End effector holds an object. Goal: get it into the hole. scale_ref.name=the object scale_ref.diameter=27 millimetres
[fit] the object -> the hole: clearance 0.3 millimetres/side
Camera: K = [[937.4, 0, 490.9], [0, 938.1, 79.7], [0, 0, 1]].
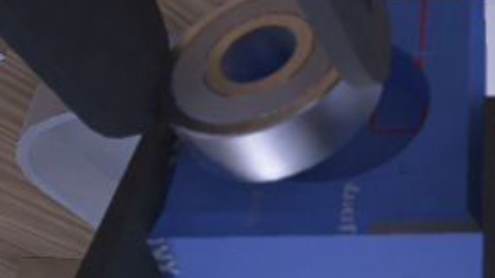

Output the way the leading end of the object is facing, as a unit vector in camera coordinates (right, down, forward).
[0.23, 0.68, 0.70]
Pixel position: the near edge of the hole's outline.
(348, 176)
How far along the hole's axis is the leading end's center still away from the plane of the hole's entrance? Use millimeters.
5.4 mm
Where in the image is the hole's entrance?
(329, 101)
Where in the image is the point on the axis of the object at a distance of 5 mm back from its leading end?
(269, 72)
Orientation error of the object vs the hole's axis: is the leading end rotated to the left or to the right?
Right
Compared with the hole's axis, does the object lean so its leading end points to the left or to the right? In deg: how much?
12° right
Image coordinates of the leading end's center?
(284, 98)
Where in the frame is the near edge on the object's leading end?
(298, 171)
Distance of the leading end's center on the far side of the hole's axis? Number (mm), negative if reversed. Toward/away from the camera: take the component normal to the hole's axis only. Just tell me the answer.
-2.9
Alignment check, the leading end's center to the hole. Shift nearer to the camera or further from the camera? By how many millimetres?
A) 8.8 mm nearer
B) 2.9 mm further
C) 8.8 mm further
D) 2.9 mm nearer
B
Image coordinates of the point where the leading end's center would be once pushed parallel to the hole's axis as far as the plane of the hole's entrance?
(291, 126)
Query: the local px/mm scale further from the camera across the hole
5.2
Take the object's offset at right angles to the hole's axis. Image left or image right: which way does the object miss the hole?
Image left
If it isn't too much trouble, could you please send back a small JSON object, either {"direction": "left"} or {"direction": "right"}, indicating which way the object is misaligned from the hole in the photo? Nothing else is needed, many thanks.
{"direction": "left"}
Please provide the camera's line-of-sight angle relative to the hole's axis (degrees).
44
